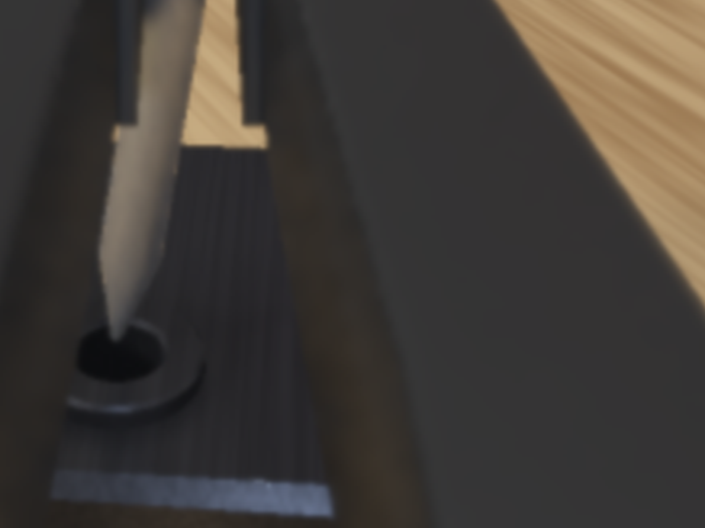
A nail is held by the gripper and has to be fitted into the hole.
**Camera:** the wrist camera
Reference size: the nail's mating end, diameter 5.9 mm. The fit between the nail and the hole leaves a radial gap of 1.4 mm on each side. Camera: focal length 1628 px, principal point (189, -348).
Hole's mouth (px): (118, 348)
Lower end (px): (116, 337)
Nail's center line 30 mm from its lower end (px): (165, 51)
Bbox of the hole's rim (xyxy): [73, 319, 163, 379]
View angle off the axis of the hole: 53°
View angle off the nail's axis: 54°
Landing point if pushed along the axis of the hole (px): (116, 356)
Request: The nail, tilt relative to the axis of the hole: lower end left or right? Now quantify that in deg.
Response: Left, 9°
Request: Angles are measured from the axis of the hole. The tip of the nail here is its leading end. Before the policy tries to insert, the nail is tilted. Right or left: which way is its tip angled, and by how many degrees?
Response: Left, 9 degrees
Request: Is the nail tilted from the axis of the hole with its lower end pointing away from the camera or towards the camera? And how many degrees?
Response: 0°
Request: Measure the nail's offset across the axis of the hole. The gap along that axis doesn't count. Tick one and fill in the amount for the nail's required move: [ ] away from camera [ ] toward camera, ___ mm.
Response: Away from camera, 1.1 mm
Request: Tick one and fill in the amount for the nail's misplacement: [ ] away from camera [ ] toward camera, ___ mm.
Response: Toward camera, 1.1 mm
